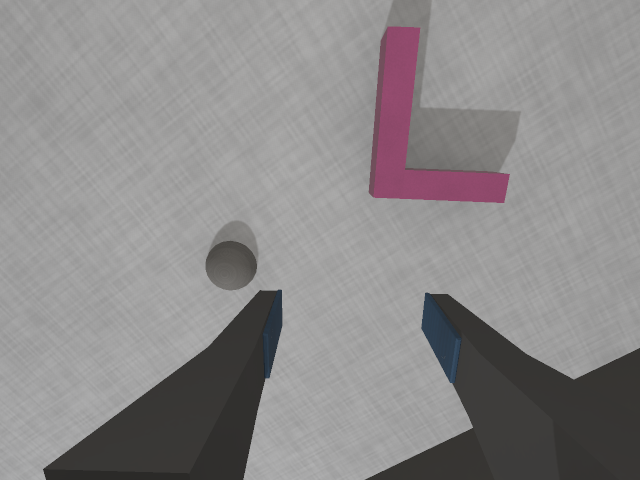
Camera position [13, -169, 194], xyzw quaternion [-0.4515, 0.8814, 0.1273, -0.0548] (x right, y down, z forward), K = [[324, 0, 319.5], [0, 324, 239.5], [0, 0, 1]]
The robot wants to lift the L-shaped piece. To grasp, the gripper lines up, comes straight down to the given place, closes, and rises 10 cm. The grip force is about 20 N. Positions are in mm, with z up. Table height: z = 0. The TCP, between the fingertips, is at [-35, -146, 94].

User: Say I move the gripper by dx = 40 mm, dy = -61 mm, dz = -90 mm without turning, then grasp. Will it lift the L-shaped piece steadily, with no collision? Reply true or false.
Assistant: true
